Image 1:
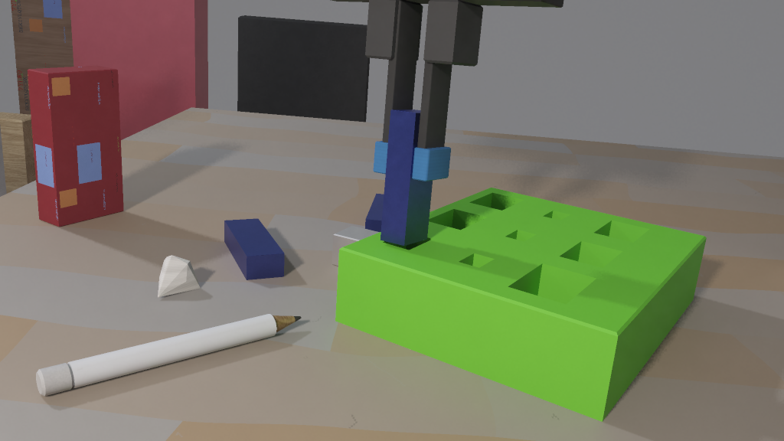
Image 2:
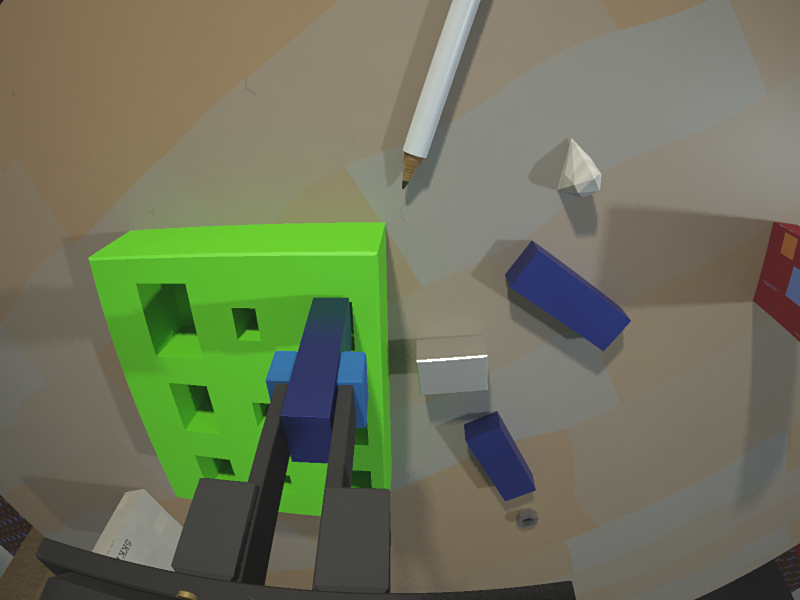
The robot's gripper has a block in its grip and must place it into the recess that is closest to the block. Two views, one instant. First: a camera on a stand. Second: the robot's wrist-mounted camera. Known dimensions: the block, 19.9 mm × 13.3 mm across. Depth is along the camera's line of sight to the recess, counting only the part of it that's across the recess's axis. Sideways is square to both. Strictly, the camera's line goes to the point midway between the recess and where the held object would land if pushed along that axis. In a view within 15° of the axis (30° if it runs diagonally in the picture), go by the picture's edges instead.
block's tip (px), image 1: (404, 239)
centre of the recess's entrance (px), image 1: (408, 240)
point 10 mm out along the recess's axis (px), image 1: (409, 220)
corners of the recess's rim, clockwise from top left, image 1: (382, 242), (407, 231), (433, 239), (409, 250)
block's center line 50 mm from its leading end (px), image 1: (413, 132)
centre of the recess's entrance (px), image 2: (334, 326)
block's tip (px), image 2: (333, 320)
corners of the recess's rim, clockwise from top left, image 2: (313, 301), (351, 302), (355, 350), (318, 349)
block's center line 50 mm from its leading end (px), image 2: (314, 416)
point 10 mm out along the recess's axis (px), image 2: (329, 340)
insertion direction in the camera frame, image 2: [0.05, -0.45, 0.89]
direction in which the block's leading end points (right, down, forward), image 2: [0.00, -0.53, 0.85]
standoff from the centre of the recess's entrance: 0.14 cm
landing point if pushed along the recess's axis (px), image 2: (333, 318)
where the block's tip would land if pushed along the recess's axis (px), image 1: (403, 242)
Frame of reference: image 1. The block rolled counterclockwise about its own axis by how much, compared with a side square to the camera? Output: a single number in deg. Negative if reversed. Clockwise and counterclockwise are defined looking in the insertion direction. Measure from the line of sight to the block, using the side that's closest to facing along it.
-32
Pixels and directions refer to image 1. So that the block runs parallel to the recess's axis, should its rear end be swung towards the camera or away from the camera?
towards
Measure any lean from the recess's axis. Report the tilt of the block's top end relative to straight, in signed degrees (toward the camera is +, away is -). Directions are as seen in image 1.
-6°
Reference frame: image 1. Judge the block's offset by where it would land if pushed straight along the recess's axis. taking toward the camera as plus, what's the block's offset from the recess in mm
+3.2 mm
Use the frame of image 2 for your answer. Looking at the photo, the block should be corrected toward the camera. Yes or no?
No
